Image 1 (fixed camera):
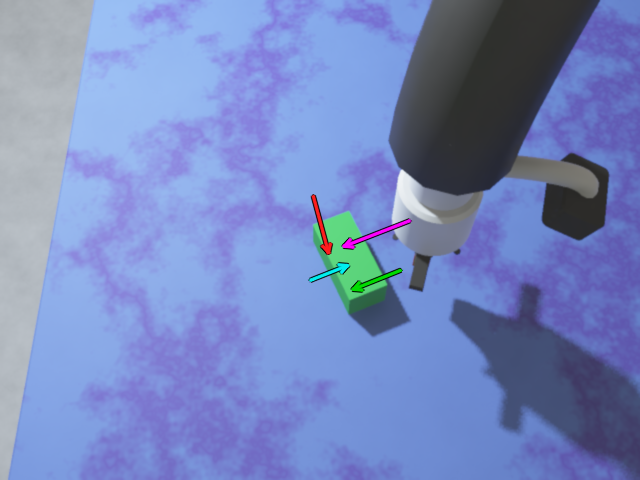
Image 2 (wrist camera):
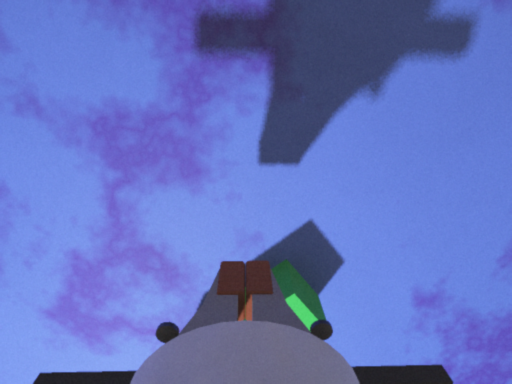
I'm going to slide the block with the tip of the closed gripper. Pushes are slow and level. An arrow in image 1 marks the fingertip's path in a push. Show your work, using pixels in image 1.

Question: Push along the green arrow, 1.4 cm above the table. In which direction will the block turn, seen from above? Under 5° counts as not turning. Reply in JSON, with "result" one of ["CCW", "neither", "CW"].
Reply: Center of mass: [348, 262]
Path: [400, 270] to [353, 289]
Looking along the push, its line passes 2.2 cm left of the center of mass.
Pushing on the left turns it clockwise.
Answer: {"result": "CW"}
